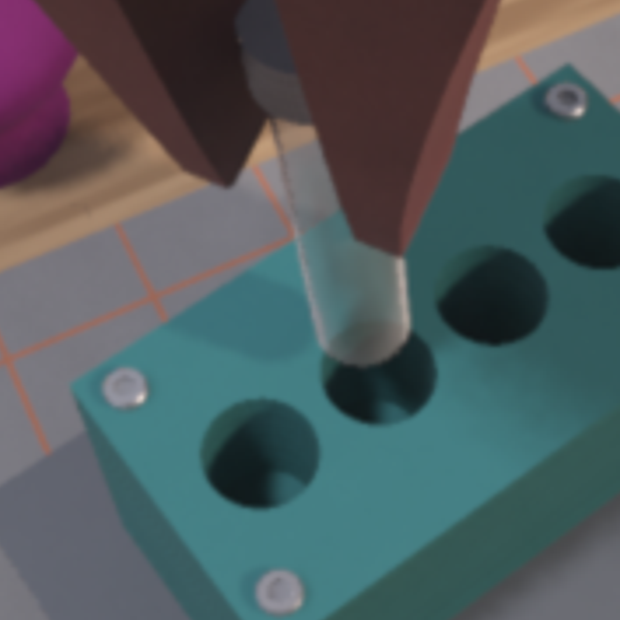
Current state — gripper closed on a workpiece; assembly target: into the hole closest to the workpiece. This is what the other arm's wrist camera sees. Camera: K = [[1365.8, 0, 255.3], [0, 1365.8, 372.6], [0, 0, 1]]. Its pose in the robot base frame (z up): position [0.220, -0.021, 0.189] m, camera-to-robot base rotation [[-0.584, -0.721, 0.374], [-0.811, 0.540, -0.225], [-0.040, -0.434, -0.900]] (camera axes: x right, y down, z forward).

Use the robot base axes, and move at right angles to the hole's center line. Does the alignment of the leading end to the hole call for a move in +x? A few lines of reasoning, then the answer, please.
Move right ≈ 2.4 mm, along [-0.67, -0.74, 0.00]
Move away from the camera ≈ -2.4 mm, along [0.74, -0.67, 0.00]
x: 2.4 × -0.67 + -2.4 × 0.74 = -3.4 mm
Final answer: No

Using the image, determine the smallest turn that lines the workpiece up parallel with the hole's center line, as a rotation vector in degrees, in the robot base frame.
[4, -5, 0]

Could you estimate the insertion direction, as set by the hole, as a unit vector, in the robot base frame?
[0.00, 0.00, -1.00]

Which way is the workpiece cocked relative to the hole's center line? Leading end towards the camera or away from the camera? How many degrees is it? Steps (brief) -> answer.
Leading end at (362, 327)
20 mm back along its center line: (349, 240)
If it were straight, that would be at (368, 245)
The difference has a component of 4.3 px away from the camera
At about 7.61 px/mm, that's 4.3 / 7.61 = 0.6 mm
Its top leans asin(0.6 / 20) = 2° that way, so its leading end points towards the camera
Final answer: 2° towards

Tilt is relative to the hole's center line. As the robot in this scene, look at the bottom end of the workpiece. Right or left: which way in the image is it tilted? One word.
right

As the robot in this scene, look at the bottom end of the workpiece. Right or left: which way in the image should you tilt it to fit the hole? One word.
left

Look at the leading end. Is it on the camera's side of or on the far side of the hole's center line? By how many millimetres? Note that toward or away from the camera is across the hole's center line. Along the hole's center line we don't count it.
2.4 mm to the far side

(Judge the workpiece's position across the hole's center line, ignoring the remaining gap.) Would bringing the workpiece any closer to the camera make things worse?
No

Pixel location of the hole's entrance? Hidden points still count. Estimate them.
(378, 372)

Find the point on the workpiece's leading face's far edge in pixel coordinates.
(366, 291)

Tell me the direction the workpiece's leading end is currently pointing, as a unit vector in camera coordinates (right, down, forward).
[0.15, 0.47, 0.87]

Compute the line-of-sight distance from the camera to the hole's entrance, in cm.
17.8 cm

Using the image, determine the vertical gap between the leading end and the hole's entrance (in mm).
7.3

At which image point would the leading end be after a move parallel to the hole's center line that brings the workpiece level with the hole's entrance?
(361, 353)

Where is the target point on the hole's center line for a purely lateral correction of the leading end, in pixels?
(380, 346)
